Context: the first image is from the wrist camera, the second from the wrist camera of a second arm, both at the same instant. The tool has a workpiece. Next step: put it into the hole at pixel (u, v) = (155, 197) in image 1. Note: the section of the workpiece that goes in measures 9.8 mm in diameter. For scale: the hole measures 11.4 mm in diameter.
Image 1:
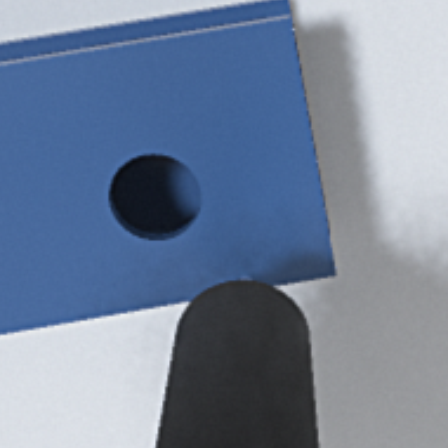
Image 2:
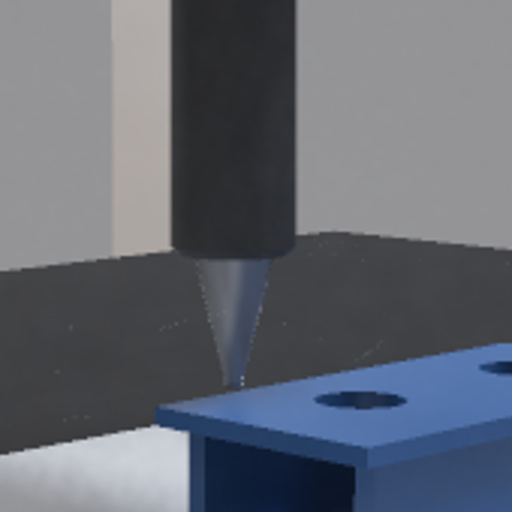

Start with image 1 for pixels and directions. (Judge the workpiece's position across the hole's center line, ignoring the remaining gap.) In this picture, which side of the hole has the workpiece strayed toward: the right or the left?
It has strayed toward the right.

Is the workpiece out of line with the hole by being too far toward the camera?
No

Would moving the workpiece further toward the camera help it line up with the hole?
Yes

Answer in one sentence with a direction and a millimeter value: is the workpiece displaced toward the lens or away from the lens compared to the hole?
It is displaced 9.2 mm away from the lens.
